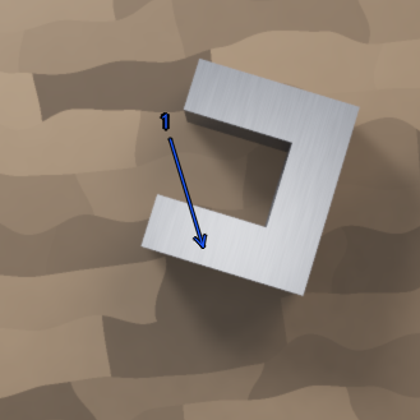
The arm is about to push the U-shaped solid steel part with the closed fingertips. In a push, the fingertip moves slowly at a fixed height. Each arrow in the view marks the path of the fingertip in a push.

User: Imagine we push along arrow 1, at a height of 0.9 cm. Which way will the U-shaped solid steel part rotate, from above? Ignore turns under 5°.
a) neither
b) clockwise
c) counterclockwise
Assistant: c
